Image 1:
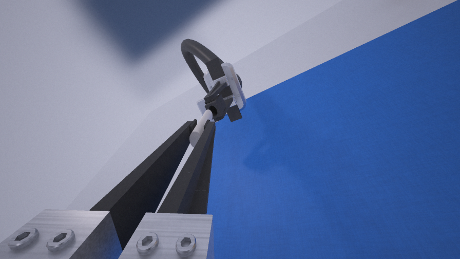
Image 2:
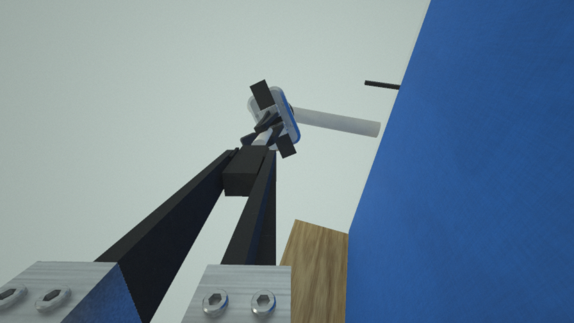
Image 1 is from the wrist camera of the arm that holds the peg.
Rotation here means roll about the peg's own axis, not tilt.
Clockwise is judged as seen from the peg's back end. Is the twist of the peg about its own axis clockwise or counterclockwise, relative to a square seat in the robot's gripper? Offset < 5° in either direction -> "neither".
neither
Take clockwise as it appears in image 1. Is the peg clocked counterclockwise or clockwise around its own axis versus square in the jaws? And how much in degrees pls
0°
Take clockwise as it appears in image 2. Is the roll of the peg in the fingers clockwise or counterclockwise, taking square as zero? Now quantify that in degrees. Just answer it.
0°
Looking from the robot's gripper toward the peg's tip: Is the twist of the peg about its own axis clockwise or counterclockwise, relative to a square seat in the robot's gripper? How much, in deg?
0°
